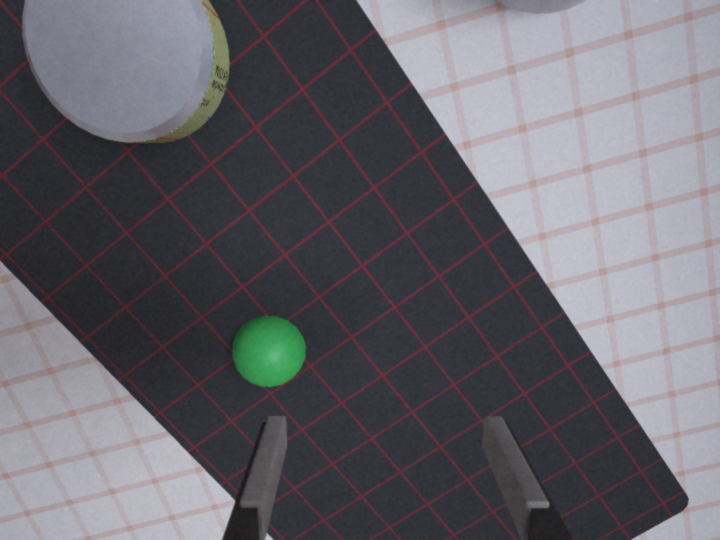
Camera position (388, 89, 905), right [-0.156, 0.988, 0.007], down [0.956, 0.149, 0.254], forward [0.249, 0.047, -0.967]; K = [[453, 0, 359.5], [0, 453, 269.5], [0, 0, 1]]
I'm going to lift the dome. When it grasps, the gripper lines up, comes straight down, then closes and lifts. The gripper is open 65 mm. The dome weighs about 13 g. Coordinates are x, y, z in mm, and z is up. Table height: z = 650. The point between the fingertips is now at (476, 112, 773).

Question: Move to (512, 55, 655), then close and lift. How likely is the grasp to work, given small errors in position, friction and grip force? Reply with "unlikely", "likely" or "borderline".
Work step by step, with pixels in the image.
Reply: Open fingertips: (214, 352) and (323, 353)
Their height above the table: 5 mm
Way in: clear.
The fingers overlap it by 17 mm from their tips.
Width at the pads: 42 mm
Once gripped, the pads press on it about 15° from head-on.
Weight: about 13 g
Center of mass: (267, 355), 0 mm horizontally from the middle of where it's gripped
The pads can hold that.
Answer: likely
